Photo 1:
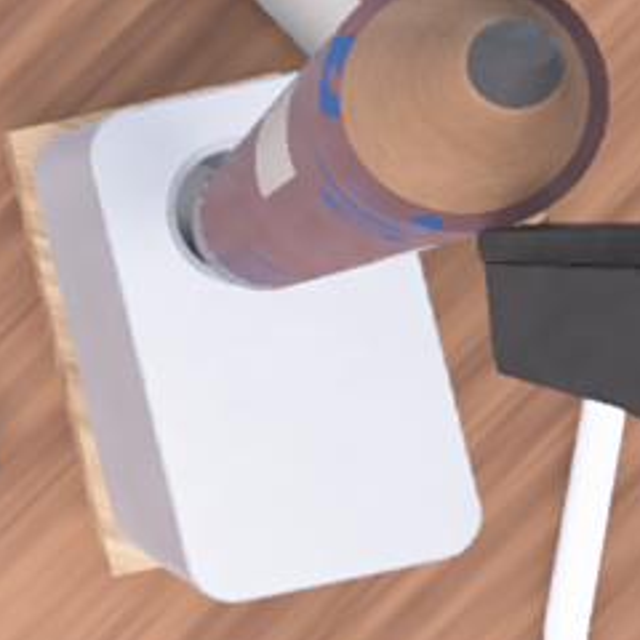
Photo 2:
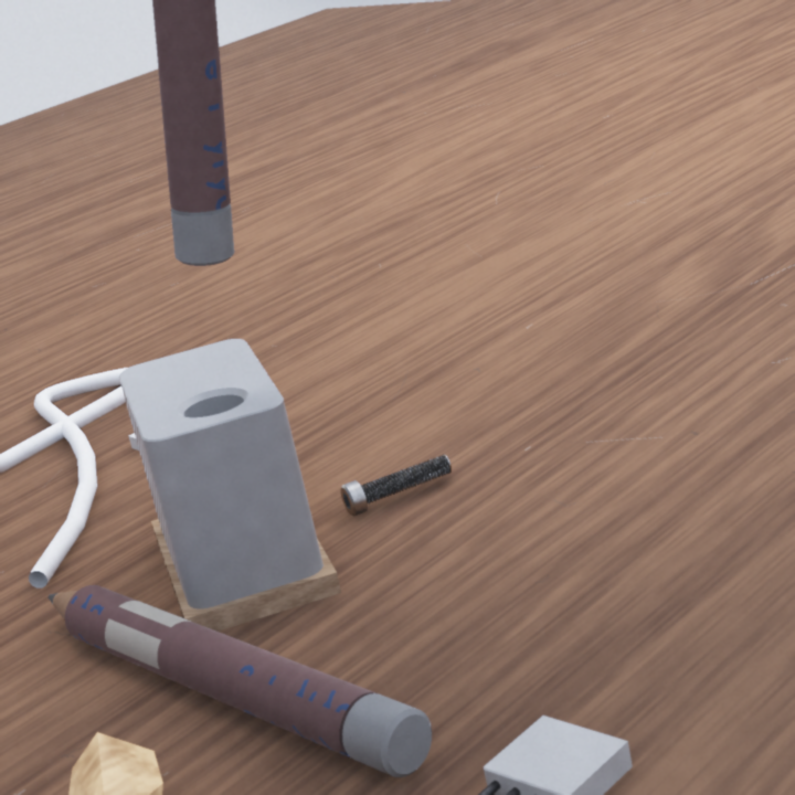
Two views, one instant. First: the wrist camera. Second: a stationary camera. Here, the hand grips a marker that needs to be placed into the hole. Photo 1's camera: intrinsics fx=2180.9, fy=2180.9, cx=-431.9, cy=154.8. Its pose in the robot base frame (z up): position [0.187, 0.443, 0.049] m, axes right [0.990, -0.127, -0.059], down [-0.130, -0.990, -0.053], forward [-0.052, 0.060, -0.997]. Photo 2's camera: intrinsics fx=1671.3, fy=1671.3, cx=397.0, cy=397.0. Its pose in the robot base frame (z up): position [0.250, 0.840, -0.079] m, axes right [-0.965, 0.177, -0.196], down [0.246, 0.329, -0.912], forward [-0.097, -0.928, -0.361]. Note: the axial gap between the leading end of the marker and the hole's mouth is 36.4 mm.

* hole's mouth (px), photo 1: (241, 210)
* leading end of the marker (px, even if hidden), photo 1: (262, 222)
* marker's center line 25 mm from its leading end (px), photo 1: (285, 207)
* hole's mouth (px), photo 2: (212, 402)
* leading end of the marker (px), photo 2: (205, 257)
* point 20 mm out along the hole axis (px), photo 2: (193, 328)
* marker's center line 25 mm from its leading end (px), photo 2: (196, 158)
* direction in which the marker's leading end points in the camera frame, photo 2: [0.03, 0.92, 0.39]
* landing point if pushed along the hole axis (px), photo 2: (239, 393)
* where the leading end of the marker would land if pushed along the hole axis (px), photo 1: (185, 229)
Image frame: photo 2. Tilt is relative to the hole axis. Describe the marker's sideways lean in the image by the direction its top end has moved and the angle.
Right, 9.0°
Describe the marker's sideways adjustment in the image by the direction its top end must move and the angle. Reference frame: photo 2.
Left, 9.0°
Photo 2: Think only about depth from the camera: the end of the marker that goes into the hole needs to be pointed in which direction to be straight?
Toward the camera
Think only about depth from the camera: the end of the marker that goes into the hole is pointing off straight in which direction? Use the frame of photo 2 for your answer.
Away from the camera
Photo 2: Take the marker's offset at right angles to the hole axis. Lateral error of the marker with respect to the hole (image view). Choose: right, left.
Right
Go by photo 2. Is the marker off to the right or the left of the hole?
It's off to the right.
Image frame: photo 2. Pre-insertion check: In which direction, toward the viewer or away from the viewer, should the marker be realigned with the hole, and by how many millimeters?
Toward the viewer, 1 mm
